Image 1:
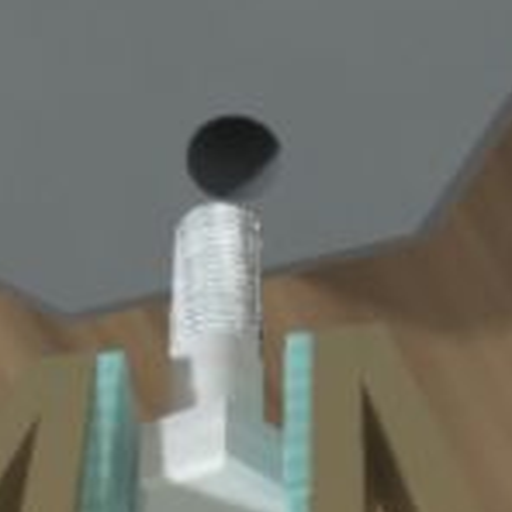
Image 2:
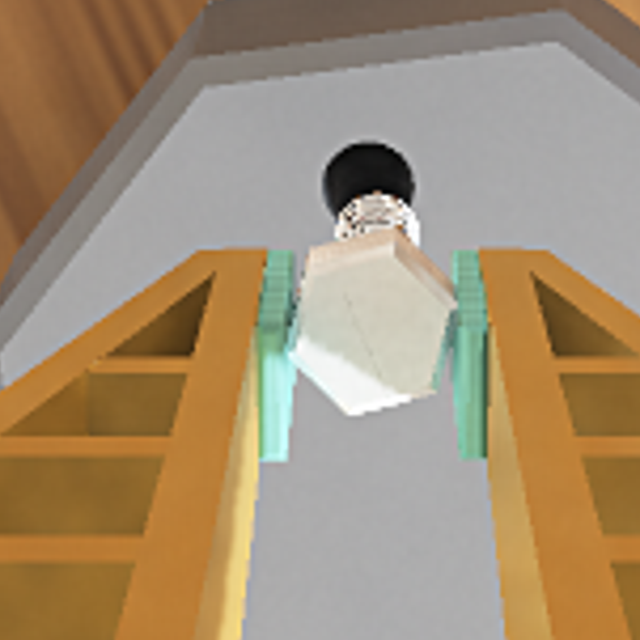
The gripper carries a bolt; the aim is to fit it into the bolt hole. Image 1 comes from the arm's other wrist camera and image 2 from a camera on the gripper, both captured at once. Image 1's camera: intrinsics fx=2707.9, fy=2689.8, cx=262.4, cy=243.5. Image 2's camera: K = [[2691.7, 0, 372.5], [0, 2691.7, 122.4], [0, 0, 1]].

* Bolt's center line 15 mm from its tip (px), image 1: (216, 365)
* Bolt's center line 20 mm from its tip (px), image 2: (374, 291)
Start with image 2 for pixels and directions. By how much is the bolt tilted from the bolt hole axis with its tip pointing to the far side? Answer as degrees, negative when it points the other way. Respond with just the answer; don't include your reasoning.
6.0
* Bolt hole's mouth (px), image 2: (368, 186)
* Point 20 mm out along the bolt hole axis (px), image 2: (366, 265)
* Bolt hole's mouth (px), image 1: (234, 158)
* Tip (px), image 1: (219, 237)
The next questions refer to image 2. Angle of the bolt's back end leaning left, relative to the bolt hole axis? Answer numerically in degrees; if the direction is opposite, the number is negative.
0.4
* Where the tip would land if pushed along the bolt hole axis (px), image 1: (224, 159)
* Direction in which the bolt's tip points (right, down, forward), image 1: [0.00, -0.54, 0.84]
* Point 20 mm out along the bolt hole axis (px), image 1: (226, 288)
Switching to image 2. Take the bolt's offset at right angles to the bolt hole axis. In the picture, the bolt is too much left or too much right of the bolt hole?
Too much right
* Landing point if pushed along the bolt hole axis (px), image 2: (377, 186)
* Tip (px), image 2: (377, 233)
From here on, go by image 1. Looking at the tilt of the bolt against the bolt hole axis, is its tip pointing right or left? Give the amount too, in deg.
1.4° left
